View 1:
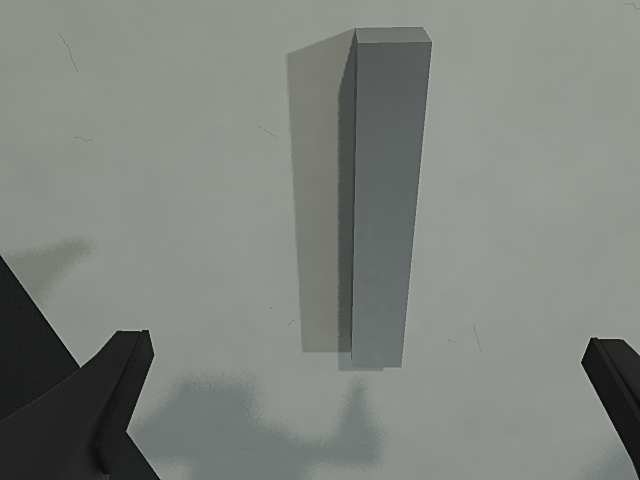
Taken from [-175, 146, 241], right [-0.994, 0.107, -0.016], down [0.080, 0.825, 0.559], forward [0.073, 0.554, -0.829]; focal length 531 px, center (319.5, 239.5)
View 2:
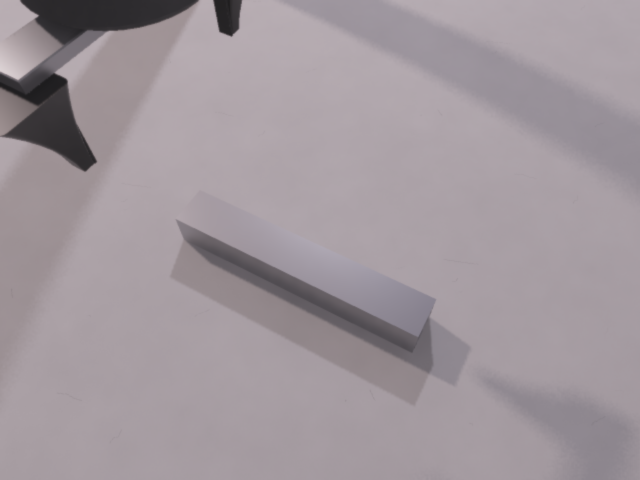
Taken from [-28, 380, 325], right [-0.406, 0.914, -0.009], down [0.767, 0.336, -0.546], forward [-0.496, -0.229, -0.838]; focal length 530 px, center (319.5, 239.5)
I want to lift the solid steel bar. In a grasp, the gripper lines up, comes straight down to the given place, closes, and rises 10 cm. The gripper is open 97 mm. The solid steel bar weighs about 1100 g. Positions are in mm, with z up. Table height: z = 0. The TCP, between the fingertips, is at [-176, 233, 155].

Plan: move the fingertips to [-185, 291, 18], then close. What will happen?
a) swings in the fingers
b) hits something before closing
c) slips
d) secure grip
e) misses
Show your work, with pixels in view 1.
Open fingertips: [280, 226] and [474, 229]
Their height above the table: 18 mm
Way in: clear.
The fingers overlap it by 8 mm from their tips.
Width at the pads: 28 mm
Once gripped, the pads press on it head-on.
Weight: about 1100 g
Center of mass: [381, 222], 0 mm horizontally from the middle of where it's gripped
The pads can hold that.
Answer: d
